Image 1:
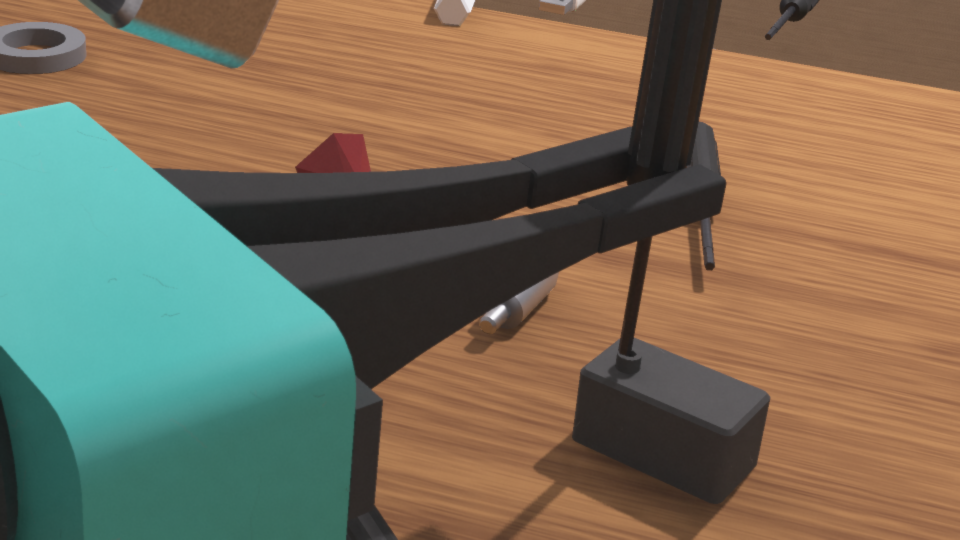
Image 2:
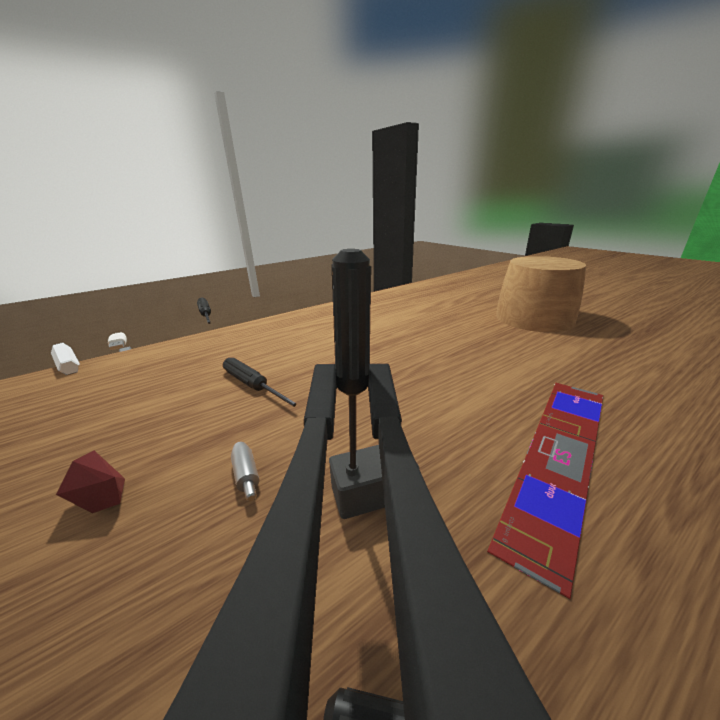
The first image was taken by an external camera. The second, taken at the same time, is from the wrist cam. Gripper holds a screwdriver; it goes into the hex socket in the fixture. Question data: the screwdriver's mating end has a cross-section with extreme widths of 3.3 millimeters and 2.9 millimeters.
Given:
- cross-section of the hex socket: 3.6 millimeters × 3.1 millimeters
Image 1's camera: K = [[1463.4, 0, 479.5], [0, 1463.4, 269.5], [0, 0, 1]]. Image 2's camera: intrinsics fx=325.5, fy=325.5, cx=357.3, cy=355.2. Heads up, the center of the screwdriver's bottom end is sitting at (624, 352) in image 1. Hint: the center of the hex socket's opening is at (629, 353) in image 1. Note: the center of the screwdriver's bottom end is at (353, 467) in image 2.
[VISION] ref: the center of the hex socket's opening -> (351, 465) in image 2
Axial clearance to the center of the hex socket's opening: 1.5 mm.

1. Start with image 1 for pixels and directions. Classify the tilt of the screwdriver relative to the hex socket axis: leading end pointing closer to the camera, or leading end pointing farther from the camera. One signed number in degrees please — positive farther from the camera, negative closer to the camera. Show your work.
If it were straight, the screwdriver would be seen about 58° from end-on
It's seen about 58° from end-on
Its back end leans 58 - 58 = 0°
So: 0
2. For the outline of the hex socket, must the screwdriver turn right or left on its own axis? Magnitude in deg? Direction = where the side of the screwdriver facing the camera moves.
Can't tell exactly from this view: somewhere between 4° right and 38° right. A closer look or another angle would help.
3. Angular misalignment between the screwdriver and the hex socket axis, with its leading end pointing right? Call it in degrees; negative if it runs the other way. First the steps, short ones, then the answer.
Leading end at (624, 352)
50 mm back along its center line: (657, 169)
If it were straight, that would be at (651, 167)
The difference has a component of 6.5 px right
At about 4.42 px/mm, that's 6.5 / 4.42 = 1.5 mm
Its back end leans asin(1.5 / 50) = 2° that way, so its leading end points left
So: -2
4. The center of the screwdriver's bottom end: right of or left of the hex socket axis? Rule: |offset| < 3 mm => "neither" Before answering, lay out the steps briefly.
Leading end at (624, 352), hex socket at (629, 353)
Gap along the axis ≈ 1.5 mm
Pushed straight in, it lands at (623, 357)
Its miss has a component of 5.3 px left
Scale that way ≈ 4.1 px/mm
Offset = 5.3 / 4.1 = 1.3 mm
So: neither
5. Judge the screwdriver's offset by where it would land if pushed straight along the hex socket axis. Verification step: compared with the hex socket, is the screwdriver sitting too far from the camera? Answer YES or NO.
NO
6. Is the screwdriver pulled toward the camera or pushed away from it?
pulled
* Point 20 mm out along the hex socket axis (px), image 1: (639, 282)
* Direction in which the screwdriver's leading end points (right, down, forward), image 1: [-0.10, 0.86, 0.50]
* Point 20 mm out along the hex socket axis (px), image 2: (350, 433)
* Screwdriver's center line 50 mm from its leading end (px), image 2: (352, 377)
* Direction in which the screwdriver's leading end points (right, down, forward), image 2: [0.00, 0.89, 0.45]
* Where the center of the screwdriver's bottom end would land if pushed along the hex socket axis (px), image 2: (353, 469)
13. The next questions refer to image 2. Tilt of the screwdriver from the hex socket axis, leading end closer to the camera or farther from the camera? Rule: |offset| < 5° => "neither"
neither
